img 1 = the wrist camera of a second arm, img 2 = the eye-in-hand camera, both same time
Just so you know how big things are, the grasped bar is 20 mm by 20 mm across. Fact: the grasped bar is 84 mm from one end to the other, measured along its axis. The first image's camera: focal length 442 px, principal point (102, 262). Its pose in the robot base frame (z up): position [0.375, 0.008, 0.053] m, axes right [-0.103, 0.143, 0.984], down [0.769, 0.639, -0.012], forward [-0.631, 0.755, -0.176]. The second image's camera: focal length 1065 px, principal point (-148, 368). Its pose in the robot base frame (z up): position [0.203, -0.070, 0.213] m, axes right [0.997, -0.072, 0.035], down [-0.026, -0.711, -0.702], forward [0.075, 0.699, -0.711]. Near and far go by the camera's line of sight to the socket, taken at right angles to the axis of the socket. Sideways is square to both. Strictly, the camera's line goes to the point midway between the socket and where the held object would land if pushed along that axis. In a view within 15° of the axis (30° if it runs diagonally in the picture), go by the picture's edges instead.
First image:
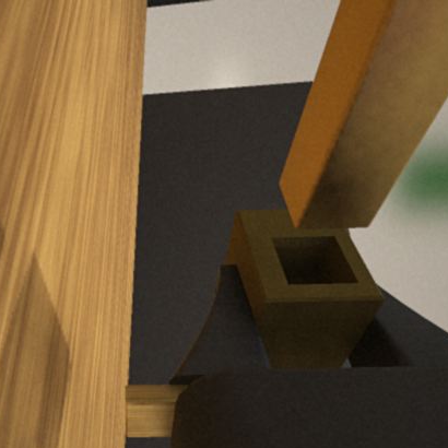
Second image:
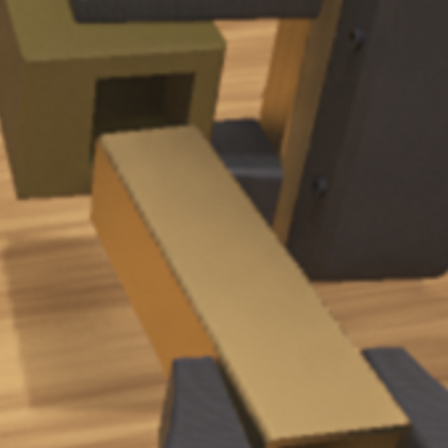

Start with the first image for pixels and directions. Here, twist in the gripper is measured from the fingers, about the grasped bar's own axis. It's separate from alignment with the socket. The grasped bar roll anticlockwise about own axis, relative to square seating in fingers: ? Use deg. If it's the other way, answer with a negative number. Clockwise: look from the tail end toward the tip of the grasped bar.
0
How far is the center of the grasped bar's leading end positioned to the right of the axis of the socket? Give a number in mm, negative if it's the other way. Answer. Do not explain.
-3
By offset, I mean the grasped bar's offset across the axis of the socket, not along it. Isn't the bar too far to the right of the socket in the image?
No
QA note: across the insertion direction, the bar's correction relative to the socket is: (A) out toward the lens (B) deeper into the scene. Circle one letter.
A
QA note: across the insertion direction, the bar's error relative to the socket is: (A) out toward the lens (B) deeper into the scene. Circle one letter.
B
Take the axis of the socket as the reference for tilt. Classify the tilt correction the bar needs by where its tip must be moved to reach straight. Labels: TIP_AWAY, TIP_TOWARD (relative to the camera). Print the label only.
TIP_TOWARD
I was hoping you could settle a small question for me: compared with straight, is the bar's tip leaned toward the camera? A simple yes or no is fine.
No
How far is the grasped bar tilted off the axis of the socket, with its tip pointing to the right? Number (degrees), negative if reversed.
-3
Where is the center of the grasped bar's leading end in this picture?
(322, 202)
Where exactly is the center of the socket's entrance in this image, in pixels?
(312, 259)
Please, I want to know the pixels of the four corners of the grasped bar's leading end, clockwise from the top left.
(277, 180), (346, 178), (371, 227), (295, 230)
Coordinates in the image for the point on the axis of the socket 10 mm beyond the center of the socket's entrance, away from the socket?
(322, 235)
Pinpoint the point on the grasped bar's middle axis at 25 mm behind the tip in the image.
(357, 126)
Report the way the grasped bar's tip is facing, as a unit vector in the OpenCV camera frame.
[0.05, 0.62, 0.78]
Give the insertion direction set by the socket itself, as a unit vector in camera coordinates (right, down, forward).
[0.05, 0.69, 0.72]
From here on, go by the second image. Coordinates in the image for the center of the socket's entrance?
(140, 119)
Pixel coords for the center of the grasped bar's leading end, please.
(142, 175)
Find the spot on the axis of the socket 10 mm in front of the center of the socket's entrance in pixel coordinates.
(150, 143)
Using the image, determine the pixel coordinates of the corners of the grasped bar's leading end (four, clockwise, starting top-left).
(97, 135), (199, 124), (185, 213), (89, 224)
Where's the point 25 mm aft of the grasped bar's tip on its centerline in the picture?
(184, 246)
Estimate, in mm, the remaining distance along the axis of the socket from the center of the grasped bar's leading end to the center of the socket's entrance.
20 mm
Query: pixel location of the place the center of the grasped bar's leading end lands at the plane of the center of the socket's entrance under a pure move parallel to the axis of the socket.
(123, 128)
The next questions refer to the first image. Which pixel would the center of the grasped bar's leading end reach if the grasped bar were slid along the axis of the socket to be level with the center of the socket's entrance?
(303, 251)
